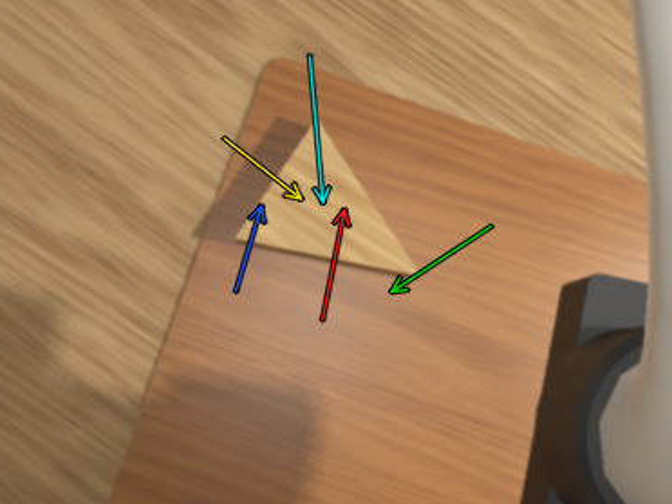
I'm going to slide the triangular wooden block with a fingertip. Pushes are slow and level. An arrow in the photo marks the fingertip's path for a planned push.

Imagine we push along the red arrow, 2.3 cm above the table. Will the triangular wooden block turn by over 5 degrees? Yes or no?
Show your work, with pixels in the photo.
The push goes from (322, 319) to (344, 210).
In the photo, it goes mostly up.
The center of mass is at (323, 213).
The push's line passes right of the center of mass.
Pushing up, right of the center of mass, turns it counterclockwise.
Answer: Yes
